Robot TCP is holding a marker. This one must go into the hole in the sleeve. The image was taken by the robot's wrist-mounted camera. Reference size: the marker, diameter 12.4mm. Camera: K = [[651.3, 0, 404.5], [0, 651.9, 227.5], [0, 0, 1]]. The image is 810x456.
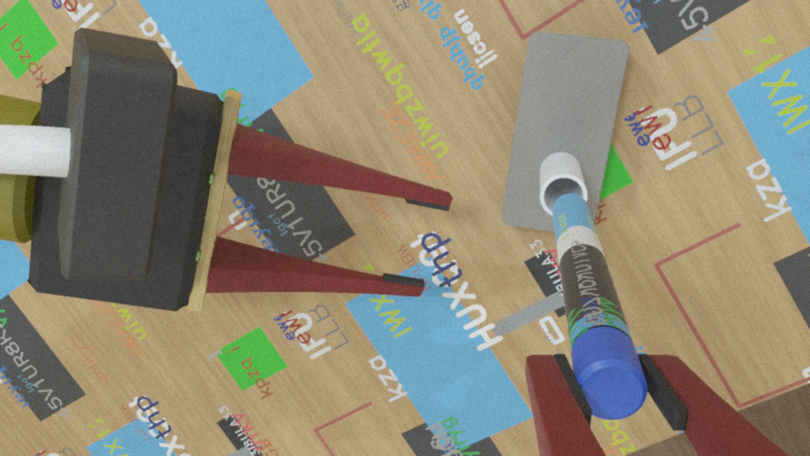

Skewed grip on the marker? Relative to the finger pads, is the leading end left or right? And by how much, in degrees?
right, 10°

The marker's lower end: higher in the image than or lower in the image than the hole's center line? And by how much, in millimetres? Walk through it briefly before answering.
Leading end at (565, 190), hole at (563, 196)
Gap along the axis ≈ 7.3 mm
Pushed straight in, it lands at (564, 185)
Its miss has a component of 10.6 px toward the top of the picture
Scale that way ≈ 2.4 px/mm
Offset = 10.6 / 2.4 = 4.4 mm
Final answer: higher, 4.4 mm

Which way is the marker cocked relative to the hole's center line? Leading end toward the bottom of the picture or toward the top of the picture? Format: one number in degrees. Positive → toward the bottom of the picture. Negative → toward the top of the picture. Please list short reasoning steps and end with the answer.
Leading end at (565, 190)
50 mm back along its center line: (574, 227)
If it were straight, that would be at (571, 227)
The difference has a component of 0.0 px toward the bottom of the picture
At about 2.97 px/mm, that's 0.0 / 2.97 = 0.0 mm
Its back end leans asin(0.0 / 50) = 0° that way
Final answer: 0

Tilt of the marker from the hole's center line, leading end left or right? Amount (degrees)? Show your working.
Leading end at (565, 190)
50 mm back along its center line: (574, 227)
If it were straight, that would be at (571, 227)
The difference has a component of 2.9 px right
At about 3.2 px/mm, that's 2.9 / 3.2 = 0.9 mm
Its back end leans asin(0.9 / 50) = 1° that way, so its leading end points left
Final answer: left, 1°

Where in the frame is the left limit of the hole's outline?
(543, 195)

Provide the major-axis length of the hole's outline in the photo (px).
40 px

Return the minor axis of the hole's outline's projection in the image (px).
37 px

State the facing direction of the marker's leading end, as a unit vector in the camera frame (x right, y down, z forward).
[0.18, -0.30, 0.94]

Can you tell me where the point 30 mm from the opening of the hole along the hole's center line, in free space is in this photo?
(566, 217)

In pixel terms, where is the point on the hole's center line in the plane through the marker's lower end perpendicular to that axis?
(564, 201)

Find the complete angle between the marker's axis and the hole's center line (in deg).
1°
